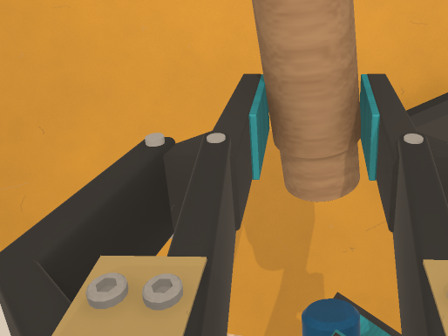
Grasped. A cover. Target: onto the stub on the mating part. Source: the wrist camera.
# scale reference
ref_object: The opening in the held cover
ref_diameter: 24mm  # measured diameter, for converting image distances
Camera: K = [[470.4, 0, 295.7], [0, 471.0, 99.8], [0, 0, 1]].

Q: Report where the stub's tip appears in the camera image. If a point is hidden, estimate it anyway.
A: (330, 310)

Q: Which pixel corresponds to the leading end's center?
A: (322, 178)

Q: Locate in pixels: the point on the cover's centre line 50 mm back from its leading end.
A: (308, 55)

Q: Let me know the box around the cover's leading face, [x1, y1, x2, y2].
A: [284, 158, 359, 202]

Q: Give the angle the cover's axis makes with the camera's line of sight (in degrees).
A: 55.3°

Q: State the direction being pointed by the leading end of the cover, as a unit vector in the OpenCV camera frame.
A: [0.11, 0.90, 0.42]

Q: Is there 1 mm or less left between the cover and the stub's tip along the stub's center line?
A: no

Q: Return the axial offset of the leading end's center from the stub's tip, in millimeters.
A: 49.9 mm

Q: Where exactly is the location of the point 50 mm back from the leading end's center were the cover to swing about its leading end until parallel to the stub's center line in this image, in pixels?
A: (317, 46)

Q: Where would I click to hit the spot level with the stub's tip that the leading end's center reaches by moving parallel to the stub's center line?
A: (326, 306)

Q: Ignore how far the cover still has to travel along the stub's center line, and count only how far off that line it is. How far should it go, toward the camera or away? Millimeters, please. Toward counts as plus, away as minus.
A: +2.9 mm

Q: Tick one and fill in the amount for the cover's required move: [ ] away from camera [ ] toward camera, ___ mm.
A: Toward camera, 2.9 mm

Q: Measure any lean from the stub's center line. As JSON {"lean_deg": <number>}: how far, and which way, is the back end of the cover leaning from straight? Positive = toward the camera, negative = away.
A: {"lean_deg": 22.1}
